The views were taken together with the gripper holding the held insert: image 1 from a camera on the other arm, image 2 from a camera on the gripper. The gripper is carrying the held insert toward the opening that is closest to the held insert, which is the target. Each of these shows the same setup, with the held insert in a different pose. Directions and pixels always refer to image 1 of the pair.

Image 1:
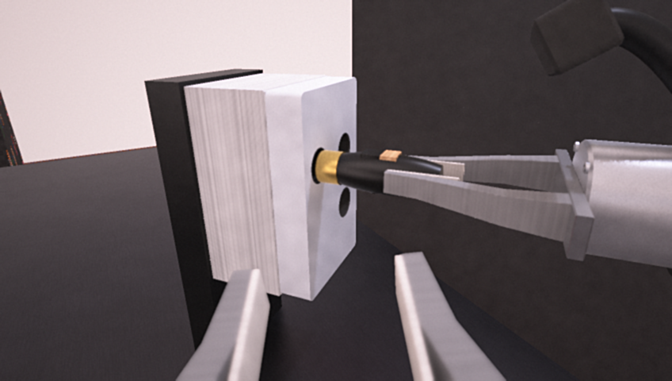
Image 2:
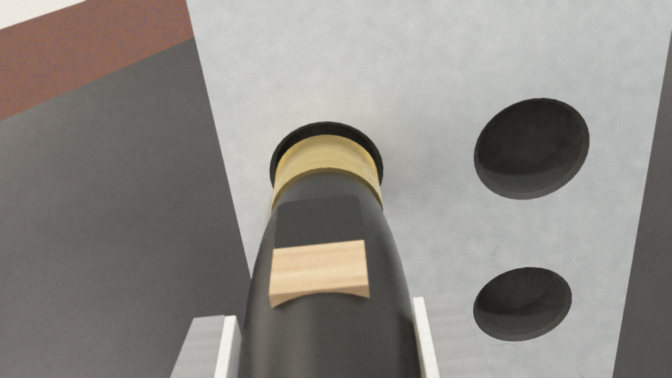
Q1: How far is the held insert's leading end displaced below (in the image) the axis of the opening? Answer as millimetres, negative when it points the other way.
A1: 0.0
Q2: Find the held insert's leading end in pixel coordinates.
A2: (322, 166)
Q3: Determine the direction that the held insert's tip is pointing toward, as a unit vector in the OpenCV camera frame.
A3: [-0.92, -0.13, 0.37]

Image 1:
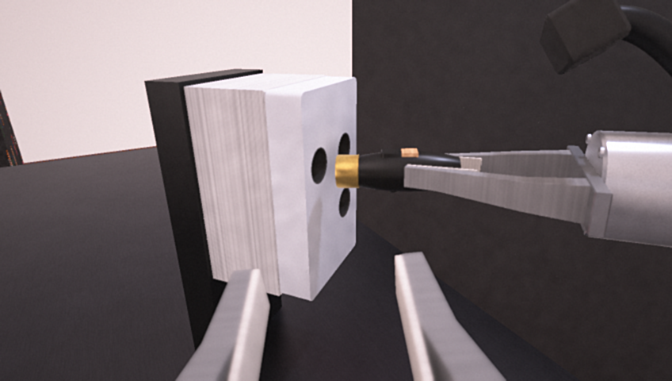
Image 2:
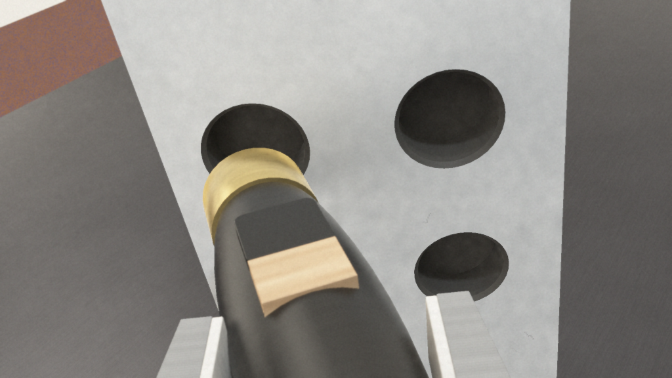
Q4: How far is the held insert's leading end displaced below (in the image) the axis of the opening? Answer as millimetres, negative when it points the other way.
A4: 2.0
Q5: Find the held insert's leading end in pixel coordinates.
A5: (337, 171)
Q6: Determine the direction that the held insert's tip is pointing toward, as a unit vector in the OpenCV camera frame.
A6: [-0.99, -0.01, 0.13]

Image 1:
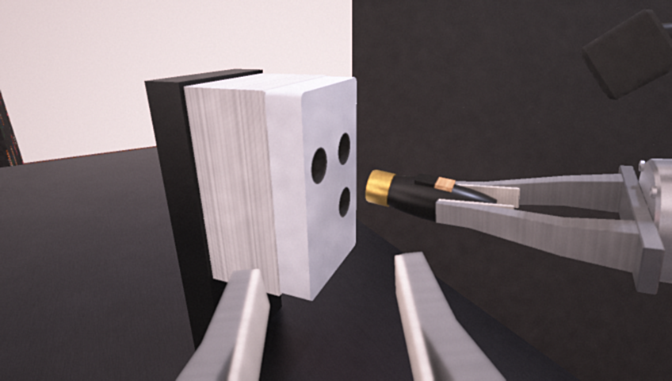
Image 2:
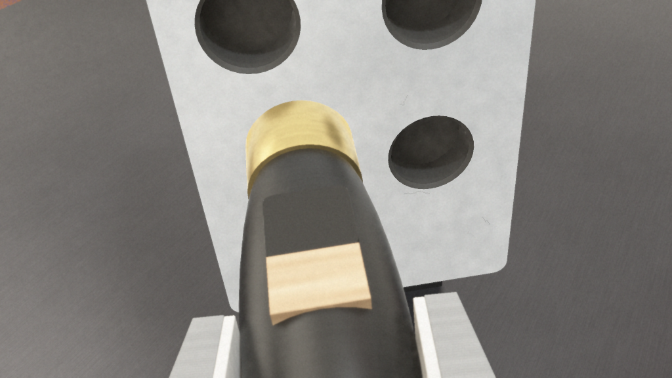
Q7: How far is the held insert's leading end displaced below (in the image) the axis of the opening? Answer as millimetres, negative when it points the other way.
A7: 7.6
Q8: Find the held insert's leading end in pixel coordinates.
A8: (371, 185)
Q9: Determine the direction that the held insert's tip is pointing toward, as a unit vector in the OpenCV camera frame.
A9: [-0.91, -0.23, 0.35]

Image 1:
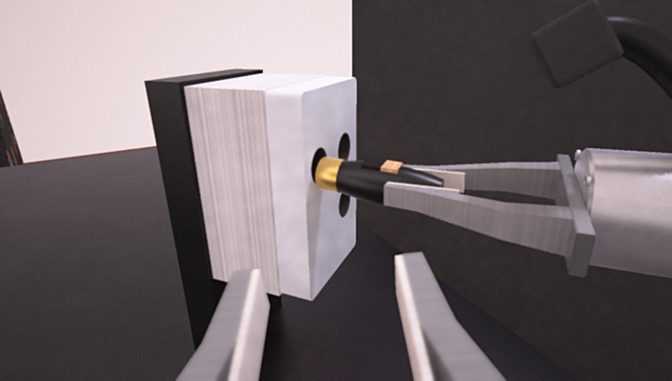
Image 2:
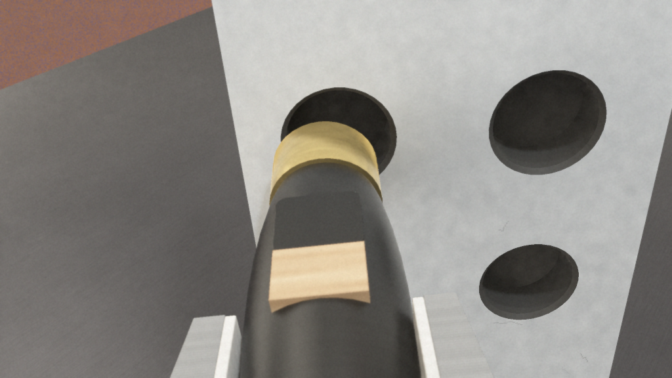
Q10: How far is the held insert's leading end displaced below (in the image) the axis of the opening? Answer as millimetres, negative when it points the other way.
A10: 3.8
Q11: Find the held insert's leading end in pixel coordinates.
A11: (322, 172)
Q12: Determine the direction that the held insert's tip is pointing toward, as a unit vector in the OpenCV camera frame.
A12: [-0.92, -0.18, 0.35]
